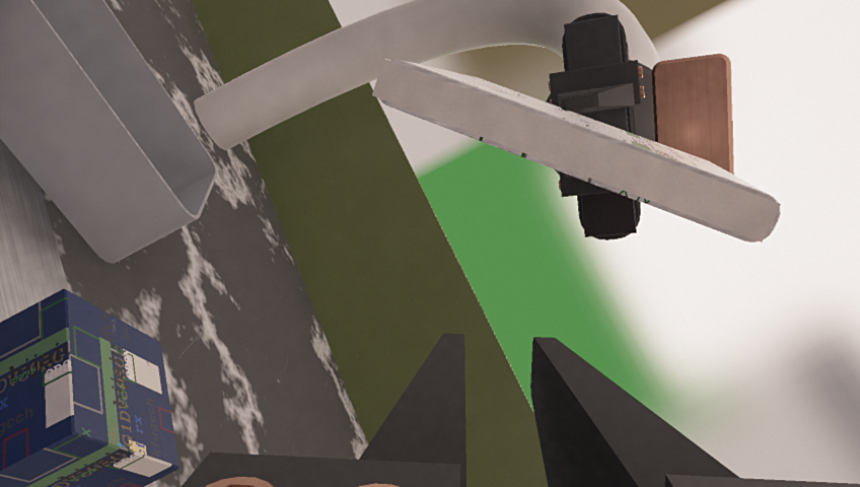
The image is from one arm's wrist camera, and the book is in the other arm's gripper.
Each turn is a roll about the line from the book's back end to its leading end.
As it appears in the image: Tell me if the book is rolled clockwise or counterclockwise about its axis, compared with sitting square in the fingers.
Clockwise

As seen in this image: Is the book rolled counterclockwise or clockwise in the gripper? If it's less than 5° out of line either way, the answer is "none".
Clockwise
